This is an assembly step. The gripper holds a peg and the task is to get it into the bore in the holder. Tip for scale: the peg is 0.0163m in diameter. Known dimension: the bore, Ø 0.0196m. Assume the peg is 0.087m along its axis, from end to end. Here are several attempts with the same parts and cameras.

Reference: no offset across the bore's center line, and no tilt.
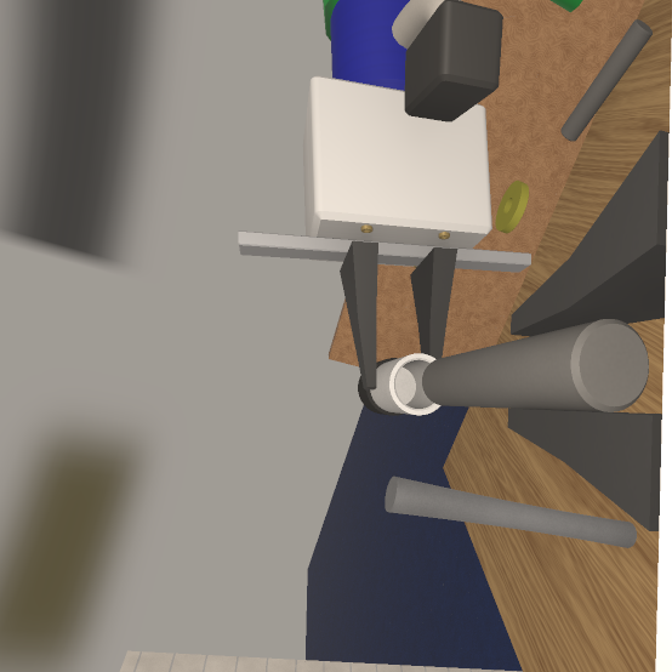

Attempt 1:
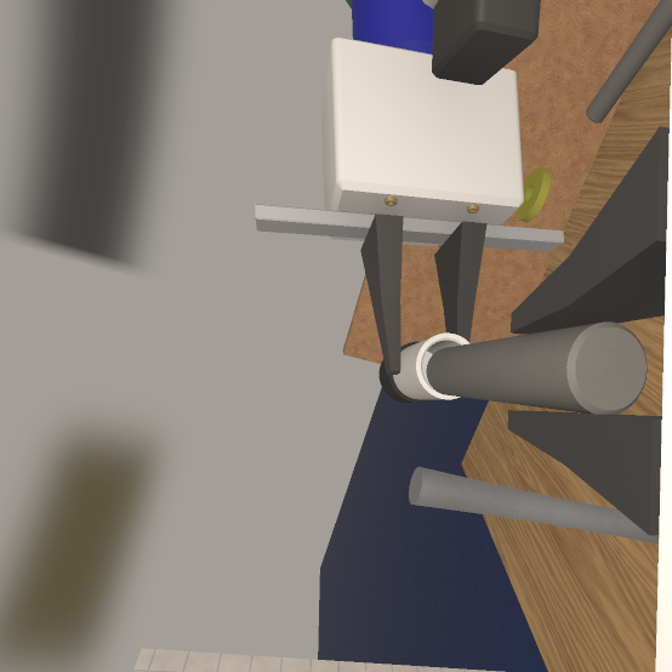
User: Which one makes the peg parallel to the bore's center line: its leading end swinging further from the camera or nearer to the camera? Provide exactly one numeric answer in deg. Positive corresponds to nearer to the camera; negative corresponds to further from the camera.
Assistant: 1
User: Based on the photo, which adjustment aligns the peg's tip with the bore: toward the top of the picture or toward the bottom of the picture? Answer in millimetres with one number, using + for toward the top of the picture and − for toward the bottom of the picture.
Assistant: 1.8

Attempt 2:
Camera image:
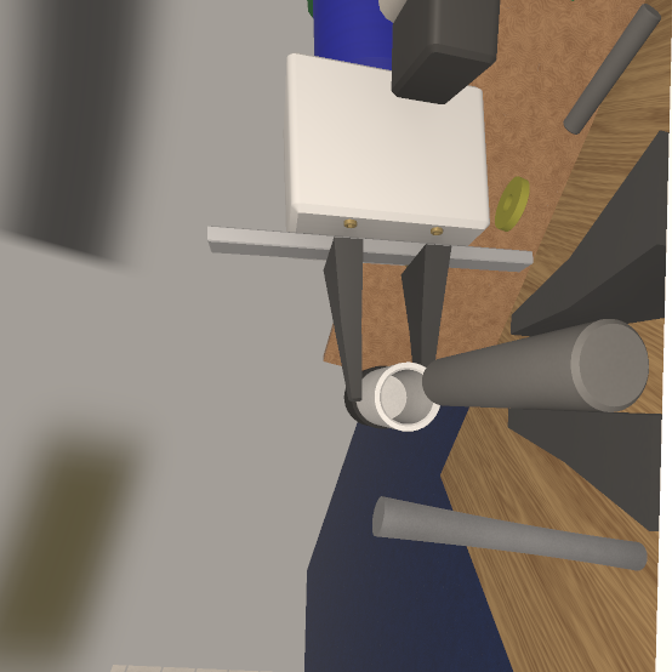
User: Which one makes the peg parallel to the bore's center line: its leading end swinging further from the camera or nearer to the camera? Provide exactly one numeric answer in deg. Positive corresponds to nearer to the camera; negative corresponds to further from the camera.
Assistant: 0
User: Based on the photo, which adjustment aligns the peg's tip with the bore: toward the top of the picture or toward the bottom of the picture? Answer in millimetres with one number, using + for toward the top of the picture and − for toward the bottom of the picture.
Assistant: -4.4

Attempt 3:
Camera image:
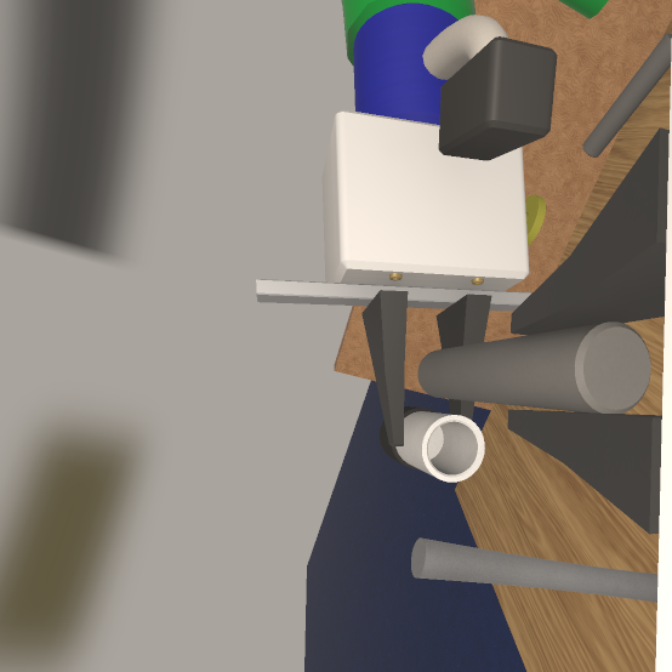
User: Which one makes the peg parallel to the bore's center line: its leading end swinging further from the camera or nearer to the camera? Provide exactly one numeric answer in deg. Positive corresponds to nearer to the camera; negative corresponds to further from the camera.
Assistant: -1
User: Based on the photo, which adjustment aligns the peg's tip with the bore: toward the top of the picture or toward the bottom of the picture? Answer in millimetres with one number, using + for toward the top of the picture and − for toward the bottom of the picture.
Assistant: -25.6

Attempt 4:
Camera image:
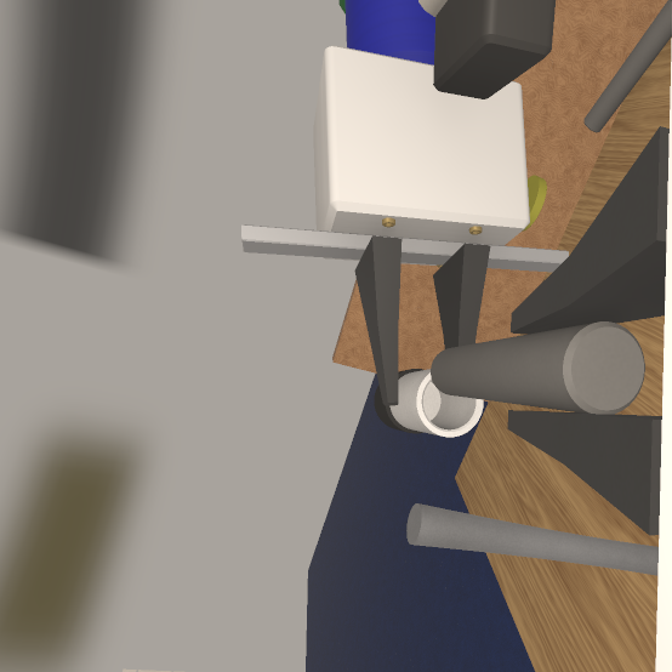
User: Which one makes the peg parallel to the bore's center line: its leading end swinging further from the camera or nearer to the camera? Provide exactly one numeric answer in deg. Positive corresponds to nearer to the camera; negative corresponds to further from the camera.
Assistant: 3
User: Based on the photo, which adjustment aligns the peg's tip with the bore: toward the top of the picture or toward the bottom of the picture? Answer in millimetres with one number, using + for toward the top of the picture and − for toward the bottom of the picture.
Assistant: -10.2

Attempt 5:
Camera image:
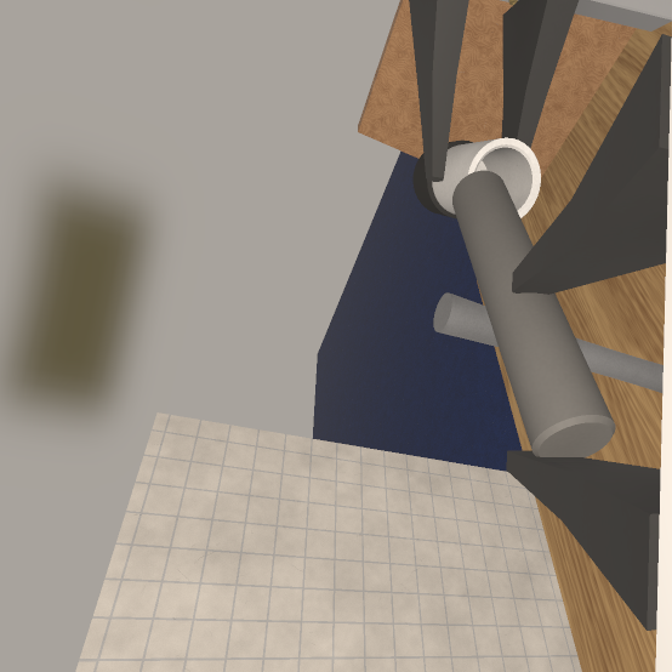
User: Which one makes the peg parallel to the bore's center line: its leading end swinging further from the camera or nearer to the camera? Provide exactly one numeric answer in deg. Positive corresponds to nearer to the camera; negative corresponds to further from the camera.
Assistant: 3
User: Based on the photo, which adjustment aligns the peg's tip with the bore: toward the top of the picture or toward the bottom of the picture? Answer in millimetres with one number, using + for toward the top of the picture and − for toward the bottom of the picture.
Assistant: 4.1

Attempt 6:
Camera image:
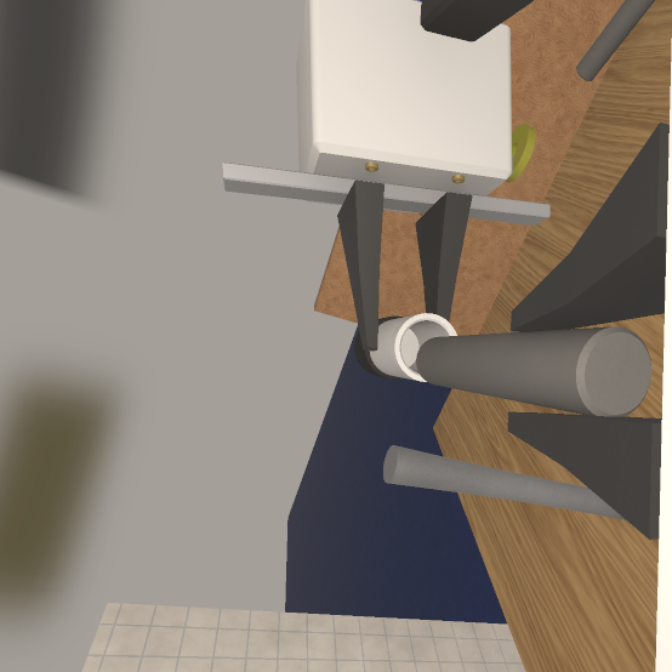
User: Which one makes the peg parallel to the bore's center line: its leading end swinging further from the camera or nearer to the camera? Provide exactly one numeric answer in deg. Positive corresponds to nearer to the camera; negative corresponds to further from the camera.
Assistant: 0
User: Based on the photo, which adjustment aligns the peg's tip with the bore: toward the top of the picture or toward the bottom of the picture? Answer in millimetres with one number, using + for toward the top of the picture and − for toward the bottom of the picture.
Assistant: 4.5

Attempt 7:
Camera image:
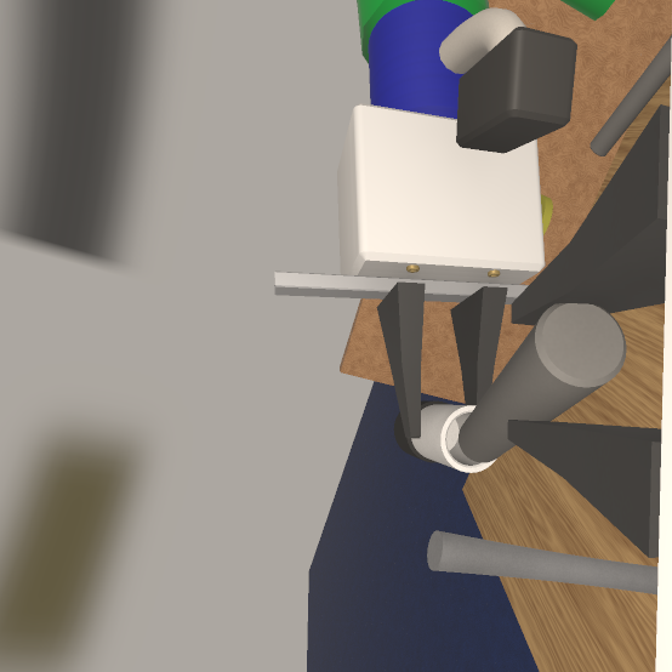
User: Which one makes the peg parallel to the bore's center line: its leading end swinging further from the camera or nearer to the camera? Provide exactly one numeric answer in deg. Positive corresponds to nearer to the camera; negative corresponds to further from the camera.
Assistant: 15
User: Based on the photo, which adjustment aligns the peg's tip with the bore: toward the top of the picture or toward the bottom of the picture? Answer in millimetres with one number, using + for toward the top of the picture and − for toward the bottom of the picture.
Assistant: -0.5
